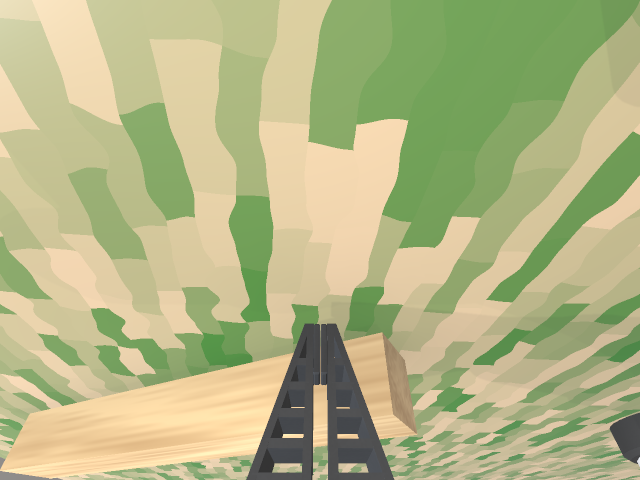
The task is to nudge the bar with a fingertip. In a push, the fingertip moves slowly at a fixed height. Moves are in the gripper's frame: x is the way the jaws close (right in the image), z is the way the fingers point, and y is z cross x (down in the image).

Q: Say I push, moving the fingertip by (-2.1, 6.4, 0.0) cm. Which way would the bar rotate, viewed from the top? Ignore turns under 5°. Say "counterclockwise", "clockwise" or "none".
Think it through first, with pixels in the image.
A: The push goes from (320, 330) to (277, 394).
In the image, it goes mostly down.
The center of mass is at (179, 421). Projected to the push's height, it's at (181, 411).
The push's line passes right of the center of mass.
Pushing down, right of the center of mass, turns it clockwise.
Answer: clockwise

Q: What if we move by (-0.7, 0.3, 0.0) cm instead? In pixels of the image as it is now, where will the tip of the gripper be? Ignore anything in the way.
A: (302, 334)

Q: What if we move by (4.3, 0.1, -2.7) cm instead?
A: (465, 415)

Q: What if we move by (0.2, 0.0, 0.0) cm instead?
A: (325, 330)

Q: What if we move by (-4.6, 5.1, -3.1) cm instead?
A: (205, 464)

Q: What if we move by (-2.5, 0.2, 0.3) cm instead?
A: (250, 326)

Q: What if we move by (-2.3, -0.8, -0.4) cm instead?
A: (248, 330)

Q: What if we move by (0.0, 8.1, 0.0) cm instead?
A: (320, 405)

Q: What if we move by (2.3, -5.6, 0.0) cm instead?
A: (418, 214)
